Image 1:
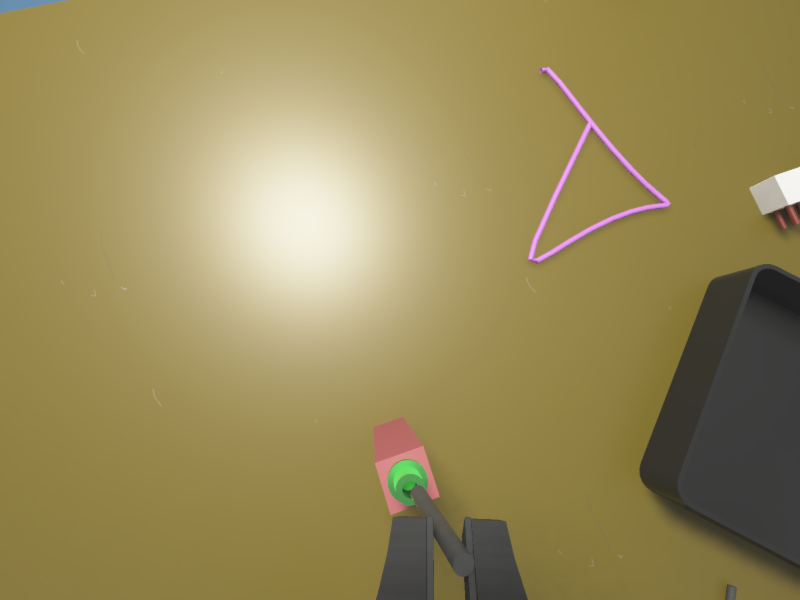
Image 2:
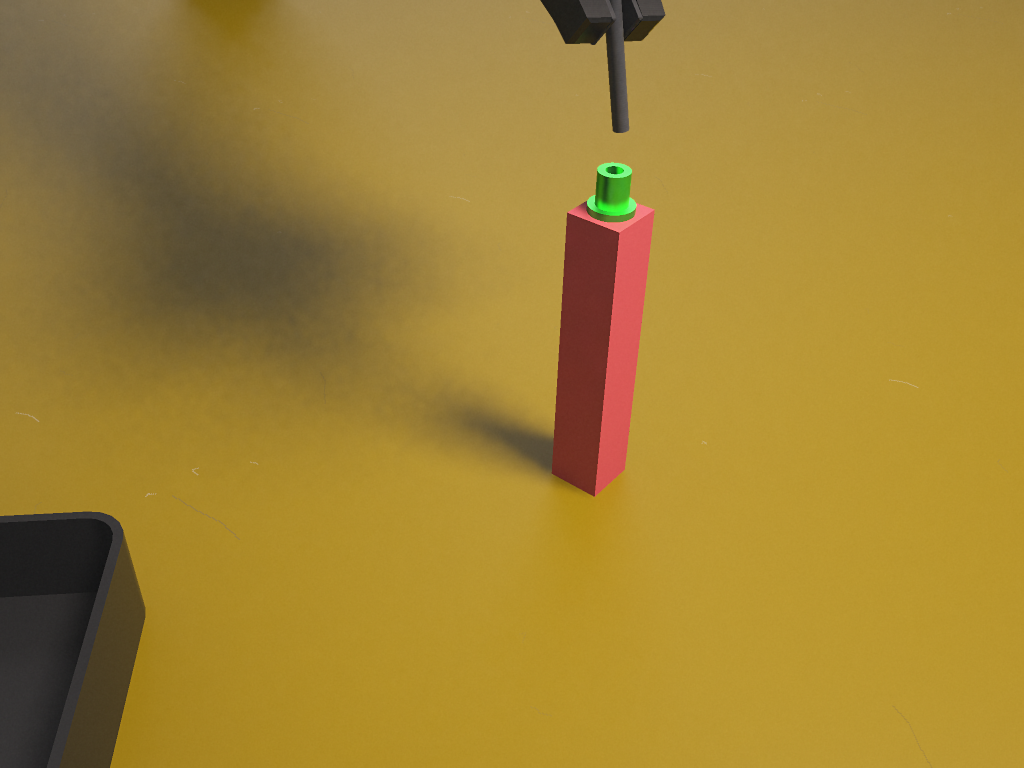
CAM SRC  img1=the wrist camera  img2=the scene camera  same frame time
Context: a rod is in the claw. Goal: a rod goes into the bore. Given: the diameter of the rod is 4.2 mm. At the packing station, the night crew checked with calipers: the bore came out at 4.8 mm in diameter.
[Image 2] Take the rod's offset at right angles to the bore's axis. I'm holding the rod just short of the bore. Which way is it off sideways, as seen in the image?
Right.

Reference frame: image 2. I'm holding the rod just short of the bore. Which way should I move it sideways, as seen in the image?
Left.

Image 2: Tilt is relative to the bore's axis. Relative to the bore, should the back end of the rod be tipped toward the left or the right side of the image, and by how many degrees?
Toward the right side, 8 degrees

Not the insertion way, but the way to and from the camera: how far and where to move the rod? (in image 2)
2.3 mm farther from the camera
